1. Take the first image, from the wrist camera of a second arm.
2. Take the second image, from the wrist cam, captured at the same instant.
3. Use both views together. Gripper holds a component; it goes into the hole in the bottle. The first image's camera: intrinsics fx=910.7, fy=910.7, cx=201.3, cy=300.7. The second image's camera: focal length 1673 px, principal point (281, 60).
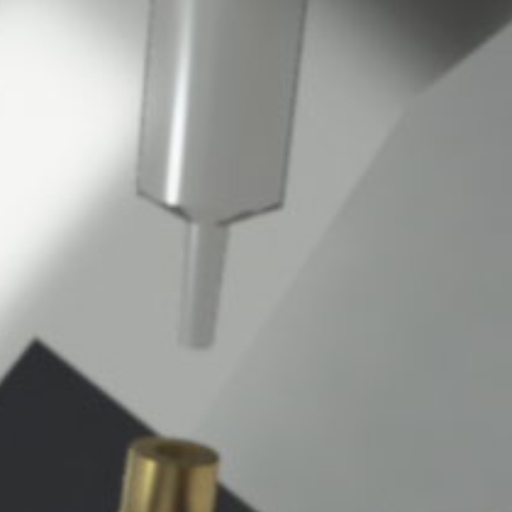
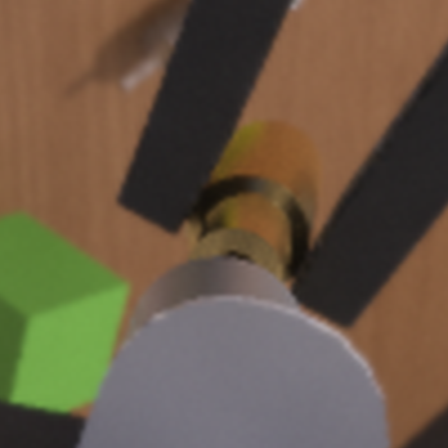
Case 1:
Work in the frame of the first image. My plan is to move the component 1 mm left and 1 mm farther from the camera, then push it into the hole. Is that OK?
No. Tilt the component's rear end 3° right and 5° farther from the camera, pivoting on its tip. Then make that move, and push it straight in.
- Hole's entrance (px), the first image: (175, 451)
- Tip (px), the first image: (194, 344)
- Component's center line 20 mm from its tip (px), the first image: (209, 194)
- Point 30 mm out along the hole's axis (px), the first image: (206, 233)
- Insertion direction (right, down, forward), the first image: [-0.14, 0.98, 0.14]
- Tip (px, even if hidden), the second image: (222, 301)
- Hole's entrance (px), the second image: (233, 275)
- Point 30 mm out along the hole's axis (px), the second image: (206, 354)
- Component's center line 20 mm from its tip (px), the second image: (217, 347)
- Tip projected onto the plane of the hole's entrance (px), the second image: (234, 264)
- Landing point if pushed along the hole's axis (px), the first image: (178, 455)
